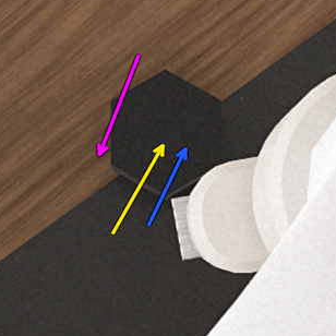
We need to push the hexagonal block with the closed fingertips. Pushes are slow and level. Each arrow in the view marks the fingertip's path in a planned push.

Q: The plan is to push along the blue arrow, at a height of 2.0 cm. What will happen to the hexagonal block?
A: It slides, and turns counterclockwise by about 40° (seen from above).
